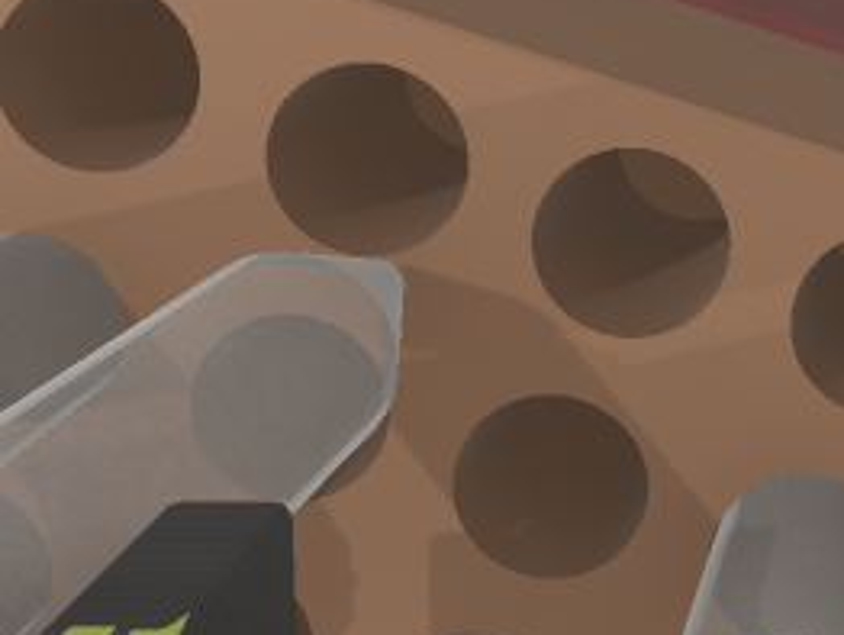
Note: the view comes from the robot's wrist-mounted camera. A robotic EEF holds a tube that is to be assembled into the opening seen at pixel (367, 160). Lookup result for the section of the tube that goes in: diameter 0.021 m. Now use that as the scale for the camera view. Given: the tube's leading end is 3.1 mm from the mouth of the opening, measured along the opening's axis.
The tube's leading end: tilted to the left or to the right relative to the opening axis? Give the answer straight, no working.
right
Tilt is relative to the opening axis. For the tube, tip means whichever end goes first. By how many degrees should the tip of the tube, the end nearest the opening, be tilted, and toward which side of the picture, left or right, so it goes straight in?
2.8° to the left
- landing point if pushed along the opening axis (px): (391, 272)
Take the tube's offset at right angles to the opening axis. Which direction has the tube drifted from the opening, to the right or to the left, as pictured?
It has drifted to the right.
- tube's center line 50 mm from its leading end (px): (67, 540)
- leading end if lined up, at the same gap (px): (355, 169)
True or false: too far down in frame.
True
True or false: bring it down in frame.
False
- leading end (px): (379, 283)
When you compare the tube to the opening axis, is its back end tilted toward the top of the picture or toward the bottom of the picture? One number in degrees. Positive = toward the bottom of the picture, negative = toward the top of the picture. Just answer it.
-0.4
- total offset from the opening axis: 13 mm
